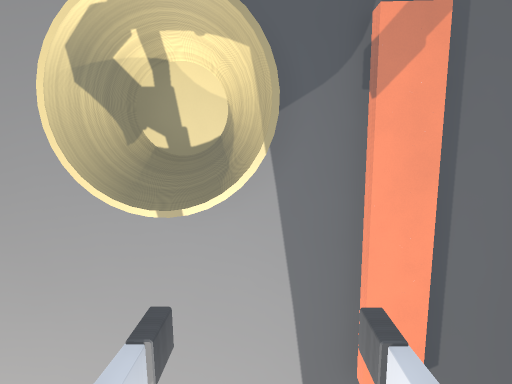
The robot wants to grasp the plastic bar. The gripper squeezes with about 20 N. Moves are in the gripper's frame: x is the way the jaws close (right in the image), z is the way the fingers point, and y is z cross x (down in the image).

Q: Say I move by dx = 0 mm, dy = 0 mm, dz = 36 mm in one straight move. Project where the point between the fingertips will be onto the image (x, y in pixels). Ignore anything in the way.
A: (264, 286)

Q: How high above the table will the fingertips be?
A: 52 mm

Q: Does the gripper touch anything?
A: No
